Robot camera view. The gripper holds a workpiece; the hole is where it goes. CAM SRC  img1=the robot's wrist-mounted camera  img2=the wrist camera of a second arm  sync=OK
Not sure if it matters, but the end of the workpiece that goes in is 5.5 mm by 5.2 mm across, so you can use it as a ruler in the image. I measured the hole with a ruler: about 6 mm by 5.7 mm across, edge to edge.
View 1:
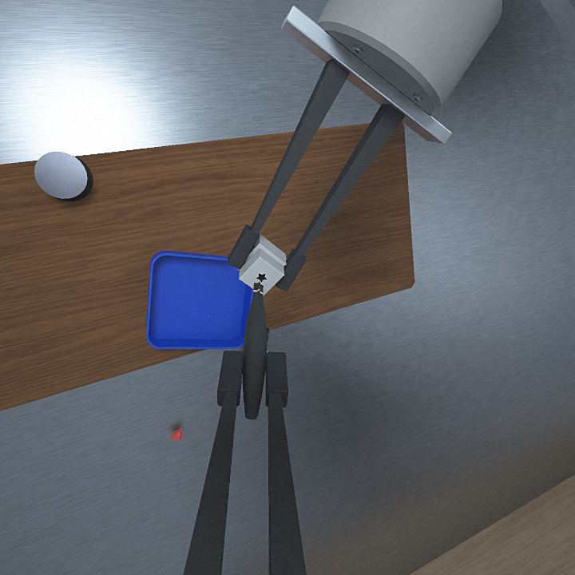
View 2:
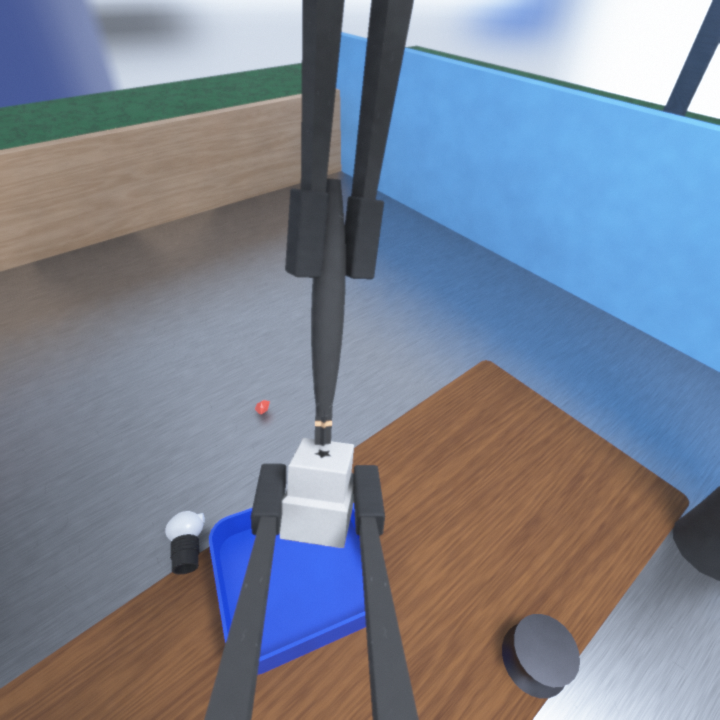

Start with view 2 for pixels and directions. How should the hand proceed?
Swing the workpiece's rear end 5 degrees toward the viewer, pivoting on its tip. Twist it 20 degrees clockwise, as seen from its rear end. Shift the workpiece 0.5 mm to the right and 4.7 mm toward the viewer. Then push it straight in.
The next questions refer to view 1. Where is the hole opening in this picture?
(261, 277)
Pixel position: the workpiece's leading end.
(258, 285)
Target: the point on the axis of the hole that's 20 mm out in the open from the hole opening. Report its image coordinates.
(261, 297)
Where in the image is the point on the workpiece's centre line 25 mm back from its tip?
(256, 315)
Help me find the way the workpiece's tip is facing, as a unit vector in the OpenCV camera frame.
[-0.04, -0.61, 0.79]
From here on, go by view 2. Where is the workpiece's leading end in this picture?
(322, 443)
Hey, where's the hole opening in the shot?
(323, 453)
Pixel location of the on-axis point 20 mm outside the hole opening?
(327, 395)
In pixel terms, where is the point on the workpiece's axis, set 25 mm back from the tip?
(325, 369)
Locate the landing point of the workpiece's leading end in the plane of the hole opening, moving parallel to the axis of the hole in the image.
(322, 446)
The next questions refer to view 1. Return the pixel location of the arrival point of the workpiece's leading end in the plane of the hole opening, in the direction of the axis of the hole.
(258, 284)
